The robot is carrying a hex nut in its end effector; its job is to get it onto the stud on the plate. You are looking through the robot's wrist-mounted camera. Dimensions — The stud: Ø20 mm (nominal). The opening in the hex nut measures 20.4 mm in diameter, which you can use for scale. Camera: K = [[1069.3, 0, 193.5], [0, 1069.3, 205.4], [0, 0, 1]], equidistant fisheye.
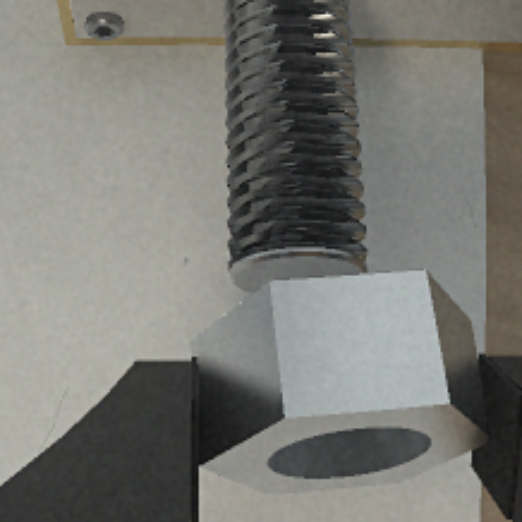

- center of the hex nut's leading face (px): (333, 329)
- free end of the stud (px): (298, 278)
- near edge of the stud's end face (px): (296, 256)
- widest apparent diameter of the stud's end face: 131 px
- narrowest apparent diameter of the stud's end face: 42 px
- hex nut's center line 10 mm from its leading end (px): (342, 401)
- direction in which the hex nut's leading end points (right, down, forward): [-0.07, -0.86, 0.51]
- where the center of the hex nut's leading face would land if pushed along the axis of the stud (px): (330, 261)

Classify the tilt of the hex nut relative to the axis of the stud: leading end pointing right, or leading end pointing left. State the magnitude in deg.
left, 5 degrees

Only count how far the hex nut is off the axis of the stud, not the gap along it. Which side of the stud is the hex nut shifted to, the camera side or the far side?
The camera side, 7 mm.

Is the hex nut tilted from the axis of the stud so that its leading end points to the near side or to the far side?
far side
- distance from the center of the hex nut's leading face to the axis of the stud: 8 mm
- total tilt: 9 degrees
